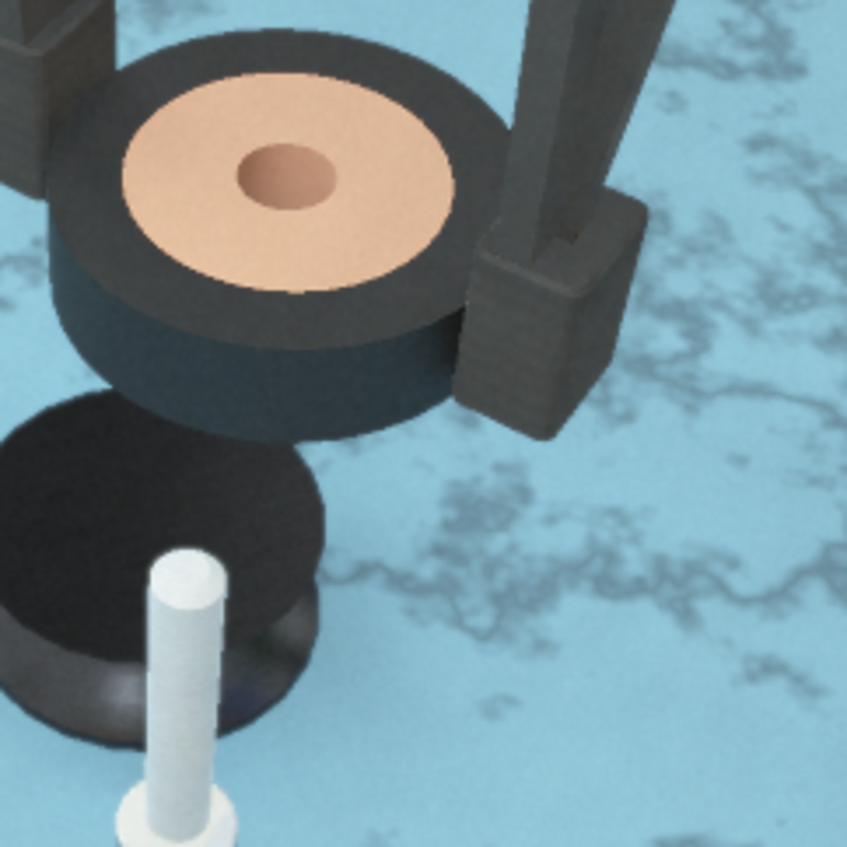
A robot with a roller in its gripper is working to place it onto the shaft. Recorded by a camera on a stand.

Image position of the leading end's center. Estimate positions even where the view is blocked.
(278, 277)

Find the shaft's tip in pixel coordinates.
(188, 569)

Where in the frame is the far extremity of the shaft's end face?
(189, 552)

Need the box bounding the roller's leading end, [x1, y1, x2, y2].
[51, 129, 510, 447]

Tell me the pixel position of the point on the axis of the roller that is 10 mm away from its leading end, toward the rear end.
(284, 200)

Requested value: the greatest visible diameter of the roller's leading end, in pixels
460 px

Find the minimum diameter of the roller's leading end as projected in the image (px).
318 px

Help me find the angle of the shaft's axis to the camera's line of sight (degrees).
38 deg

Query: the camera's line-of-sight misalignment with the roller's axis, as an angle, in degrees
46 deg

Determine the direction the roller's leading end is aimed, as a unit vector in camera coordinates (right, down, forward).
[0.03, 0.65, 0.76]

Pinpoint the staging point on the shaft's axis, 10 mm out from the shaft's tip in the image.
(190, 515)

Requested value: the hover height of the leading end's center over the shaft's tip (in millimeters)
53 mm

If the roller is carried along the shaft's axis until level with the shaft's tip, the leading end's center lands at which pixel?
(250, 602)

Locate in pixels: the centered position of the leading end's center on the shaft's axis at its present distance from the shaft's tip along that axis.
(202, 242)

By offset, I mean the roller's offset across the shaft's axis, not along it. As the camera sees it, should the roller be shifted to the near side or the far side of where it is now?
the far side

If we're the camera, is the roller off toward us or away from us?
toward us

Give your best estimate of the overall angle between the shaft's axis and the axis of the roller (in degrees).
0 deg
